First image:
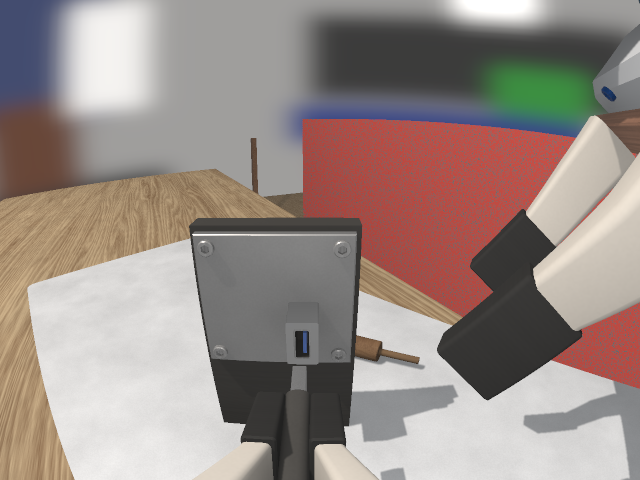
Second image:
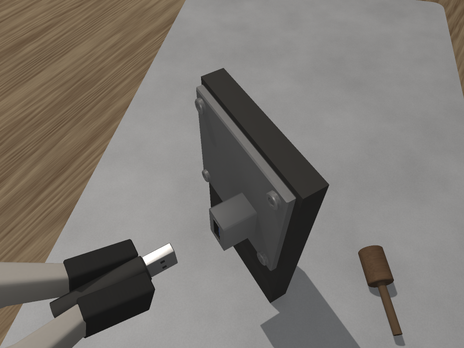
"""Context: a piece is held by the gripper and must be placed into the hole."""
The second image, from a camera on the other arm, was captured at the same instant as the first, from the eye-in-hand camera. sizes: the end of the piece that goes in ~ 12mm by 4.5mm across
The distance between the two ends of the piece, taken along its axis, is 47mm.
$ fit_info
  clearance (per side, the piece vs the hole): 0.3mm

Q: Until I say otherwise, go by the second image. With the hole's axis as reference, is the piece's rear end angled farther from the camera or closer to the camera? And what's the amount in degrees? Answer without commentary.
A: 0 deg
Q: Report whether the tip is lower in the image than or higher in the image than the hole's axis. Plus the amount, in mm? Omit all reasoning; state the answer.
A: 0.1 mm higher
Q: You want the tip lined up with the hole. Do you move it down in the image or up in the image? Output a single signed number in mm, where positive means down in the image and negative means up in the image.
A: 0.1
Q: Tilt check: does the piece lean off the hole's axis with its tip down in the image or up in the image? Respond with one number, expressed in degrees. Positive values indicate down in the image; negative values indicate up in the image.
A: 0
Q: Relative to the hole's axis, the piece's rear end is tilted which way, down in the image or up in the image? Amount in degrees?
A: 0 deg
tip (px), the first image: (300, 379)
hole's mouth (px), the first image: (302, 344)
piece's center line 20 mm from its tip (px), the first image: (297, 424)
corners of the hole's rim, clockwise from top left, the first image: (295, 330), (309, 330), (309, 357), (296, 357)
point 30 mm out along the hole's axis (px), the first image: (298, 400)
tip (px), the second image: (174, 252)
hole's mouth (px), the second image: (216, 230)
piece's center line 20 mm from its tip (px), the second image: (127, 277)
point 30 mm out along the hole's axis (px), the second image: (151, 265)
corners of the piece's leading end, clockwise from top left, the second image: (169, 242), (174, 251), (178, 263), (173, 254)
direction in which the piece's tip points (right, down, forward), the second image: [0.86, -0.42, 0.30]
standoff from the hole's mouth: 19.9 mm
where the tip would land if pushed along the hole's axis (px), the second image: (216, 230)
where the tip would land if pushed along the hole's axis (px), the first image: (302, 344)
